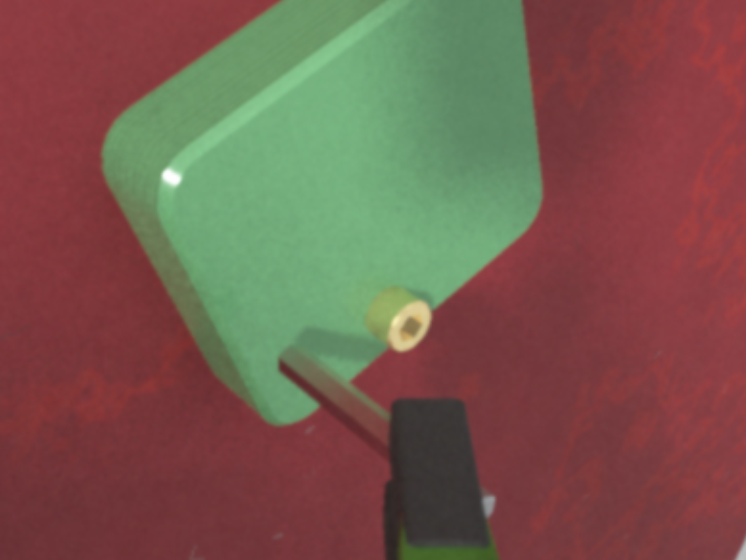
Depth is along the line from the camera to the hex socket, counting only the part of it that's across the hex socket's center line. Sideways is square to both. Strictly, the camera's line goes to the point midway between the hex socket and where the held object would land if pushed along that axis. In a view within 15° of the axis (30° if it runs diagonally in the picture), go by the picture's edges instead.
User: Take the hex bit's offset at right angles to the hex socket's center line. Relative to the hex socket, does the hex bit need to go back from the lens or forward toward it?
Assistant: Back from the lens, 26.7 mm.
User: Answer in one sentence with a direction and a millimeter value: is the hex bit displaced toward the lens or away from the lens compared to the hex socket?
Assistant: It is displaced 26.7 mm toward the lens.
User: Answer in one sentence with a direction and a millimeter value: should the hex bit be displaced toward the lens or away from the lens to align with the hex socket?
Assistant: It should be displaced 26.7 mm away from the lens.
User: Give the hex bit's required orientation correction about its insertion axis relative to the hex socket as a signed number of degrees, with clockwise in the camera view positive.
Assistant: -20°
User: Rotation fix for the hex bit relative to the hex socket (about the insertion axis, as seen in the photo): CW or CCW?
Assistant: CCW
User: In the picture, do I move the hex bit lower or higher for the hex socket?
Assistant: Move it higher in the picture.
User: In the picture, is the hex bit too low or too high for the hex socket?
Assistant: It's too low in the picture.
